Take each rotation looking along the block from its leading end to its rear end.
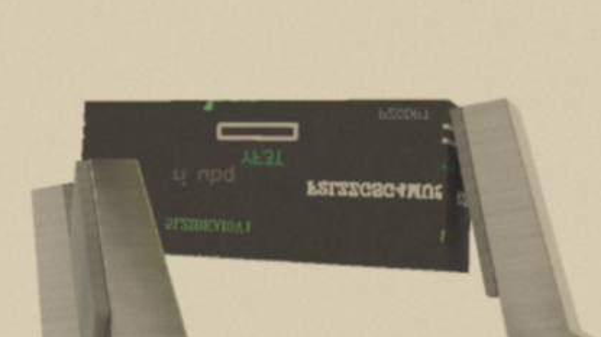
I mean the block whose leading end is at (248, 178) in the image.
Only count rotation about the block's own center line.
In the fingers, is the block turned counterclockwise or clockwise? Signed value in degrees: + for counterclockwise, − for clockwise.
-11.7
